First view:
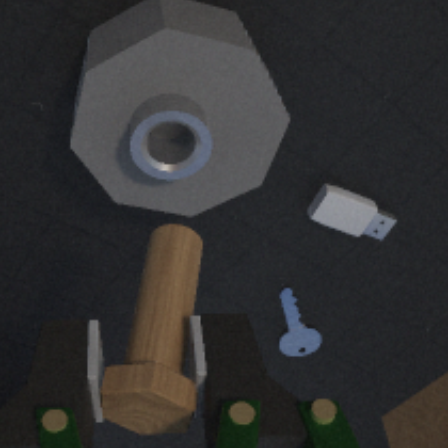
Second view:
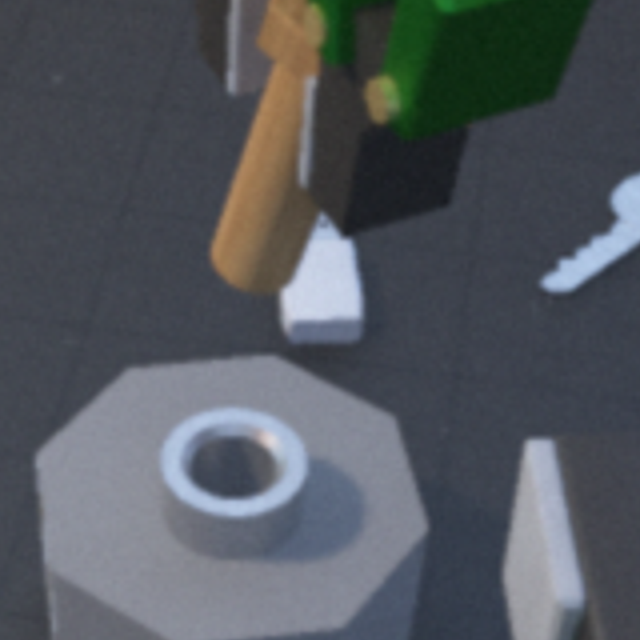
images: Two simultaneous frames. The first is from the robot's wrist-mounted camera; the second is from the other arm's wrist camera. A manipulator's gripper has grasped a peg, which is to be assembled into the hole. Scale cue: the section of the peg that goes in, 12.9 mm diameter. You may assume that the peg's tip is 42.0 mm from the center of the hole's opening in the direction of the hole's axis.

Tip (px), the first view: (177, 238)
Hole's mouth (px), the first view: (171, 146)
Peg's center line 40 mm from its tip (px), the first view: (151, 380)
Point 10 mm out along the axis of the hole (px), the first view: (173, 164)
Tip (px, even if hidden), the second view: (252, 266)
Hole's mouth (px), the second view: (234, 460)
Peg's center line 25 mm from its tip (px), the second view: (299, 140)
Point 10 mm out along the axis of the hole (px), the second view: (236, 417)
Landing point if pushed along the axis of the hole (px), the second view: (241, 464)
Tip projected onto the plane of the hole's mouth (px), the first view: (166, 148)

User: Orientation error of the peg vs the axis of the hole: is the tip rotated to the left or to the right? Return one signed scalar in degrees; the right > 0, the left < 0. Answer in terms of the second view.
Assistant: -13

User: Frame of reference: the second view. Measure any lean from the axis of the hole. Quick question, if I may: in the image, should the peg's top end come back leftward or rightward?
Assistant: It should come back 13° leftward.

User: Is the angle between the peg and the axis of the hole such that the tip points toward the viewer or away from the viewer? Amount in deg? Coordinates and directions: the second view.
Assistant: Away, 6 deg

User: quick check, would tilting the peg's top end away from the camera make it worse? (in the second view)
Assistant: no

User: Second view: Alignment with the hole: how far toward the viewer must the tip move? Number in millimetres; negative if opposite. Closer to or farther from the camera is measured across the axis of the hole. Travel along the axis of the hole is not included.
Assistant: -1

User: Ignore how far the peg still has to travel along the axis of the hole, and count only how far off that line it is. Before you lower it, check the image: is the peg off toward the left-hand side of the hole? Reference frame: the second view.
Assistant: No
